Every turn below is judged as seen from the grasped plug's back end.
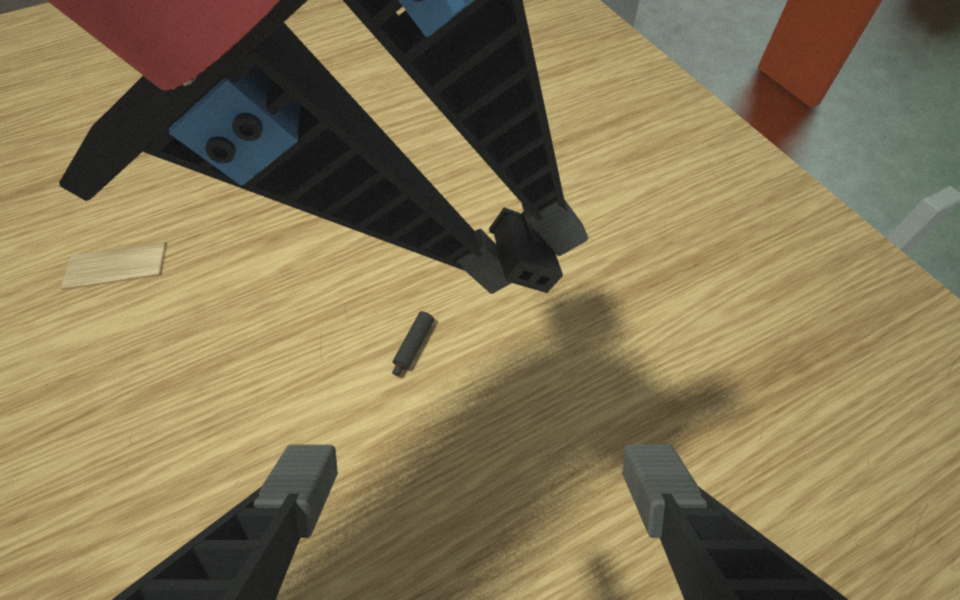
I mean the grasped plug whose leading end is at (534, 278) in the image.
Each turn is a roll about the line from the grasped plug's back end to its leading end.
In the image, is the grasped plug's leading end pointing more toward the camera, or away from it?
toward
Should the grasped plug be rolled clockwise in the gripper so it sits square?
no
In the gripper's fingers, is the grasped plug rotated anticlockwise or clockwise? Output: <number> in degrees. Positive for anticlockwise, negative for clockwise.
-26.2
